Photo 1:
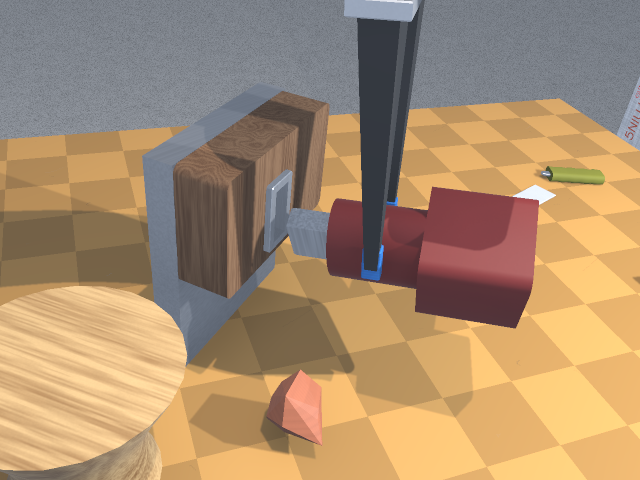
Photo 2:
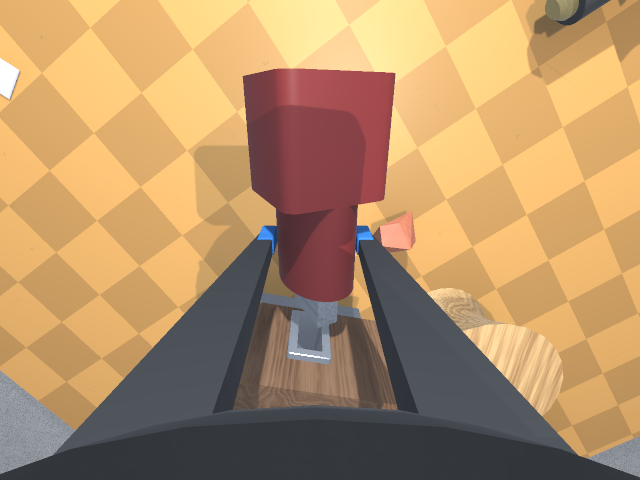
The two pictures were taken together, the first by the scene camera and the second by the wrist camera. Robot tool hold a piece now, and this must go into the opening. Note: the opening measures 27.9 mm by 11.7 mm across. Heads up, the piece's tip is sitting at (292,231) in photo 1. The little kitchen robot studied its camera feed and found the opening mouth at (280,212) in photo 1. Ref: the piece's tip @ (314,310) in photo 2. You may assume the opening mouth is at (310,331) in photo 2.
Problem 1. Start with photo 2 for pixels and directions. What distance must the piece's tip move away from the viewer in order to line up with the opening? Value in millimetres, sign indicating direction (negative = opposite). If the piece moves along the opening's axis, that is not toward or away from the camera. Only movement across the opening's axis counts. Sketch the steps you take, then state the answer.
Photo 2: tip at (314,310), opening at (310,331)
Photo 1: tip at (292,231), opening at (280,212)
Let g be the gap along the axis, d the offset away from photo 2's camera, and s the offset to the right in photo 2
s ≈ 0.2 mm
In photo 2 it looks 10.4 mm out along the axis: 0.83 g + 0.56 d = 10.4
In photo 1 it looks 6.8 mm across the axis (down is positive): 0.87 d + 0.49 s = 6.8
Solving: g = 7.3 mm, d = 7.7 mm
=> -7.7

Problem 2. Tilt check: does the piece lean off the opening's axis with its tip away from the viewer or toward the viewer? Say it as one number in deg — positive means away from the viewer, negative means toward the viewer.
6

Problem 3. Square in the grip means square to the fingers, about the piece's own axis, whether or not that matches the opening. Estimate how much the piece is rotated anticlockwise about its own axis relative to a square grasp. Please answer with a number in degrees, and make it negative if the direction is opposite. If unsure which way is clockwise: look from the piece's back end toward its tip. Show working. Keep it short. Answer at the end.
Across its tip, its midline runs from (306,313) to (323,308)
Square in the fingers, that would run from (305,310) to (324,310)
So it's rolled about 27° anticlockwise
=> 27

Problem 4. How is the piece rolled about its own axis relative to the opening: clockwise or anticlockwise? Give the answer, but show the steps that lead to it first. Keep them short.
Across its tip, its midline runs from (306,313) to (323,308)
Matched to the opening, that would run from (305,310) to (324,310)
So it's rolled about 27° anticlockwise
=> Anticlockwise
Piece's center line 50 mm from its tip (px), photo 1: (397,247)
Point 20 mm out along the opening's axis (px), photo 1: (319,225)
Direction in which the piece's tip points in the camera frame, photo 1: [-0.97, -0.14, 0.20]
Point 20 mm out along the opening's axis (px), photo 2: (317,296)
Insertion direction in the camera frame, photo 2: [-0.19, 0.93, 0.32]
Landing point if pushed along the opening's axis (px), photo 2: (312,323)
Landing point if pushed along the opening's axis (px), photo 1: (279,226)

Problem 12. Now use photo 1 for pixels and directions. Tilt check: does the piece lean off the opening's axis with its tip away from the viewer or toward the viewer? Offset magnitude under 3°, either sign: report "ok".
Toward

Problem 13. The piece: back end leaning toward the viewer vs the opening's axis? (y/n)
No
